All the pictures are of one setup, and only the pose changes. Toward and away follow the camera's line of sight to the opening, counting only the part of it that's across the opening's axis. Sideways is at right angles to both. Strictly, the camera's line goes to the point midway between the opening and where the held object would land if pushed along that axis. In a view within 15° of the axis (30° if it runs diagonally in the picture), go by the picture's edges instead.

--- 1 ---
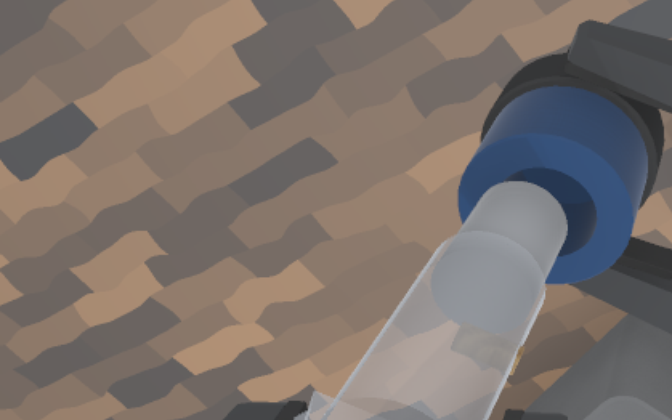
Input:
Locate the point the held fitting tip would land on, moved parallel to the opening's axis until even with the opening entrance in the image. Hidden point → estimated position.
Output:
[525, 214]

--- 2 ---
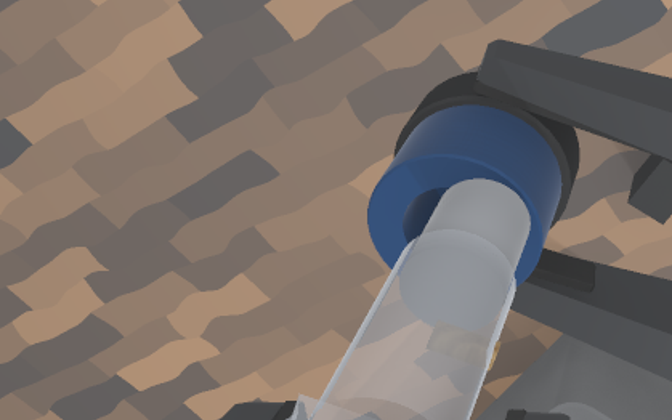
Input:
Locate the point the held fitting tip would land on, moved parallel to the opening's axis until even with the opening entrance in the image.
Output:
[487, 212]
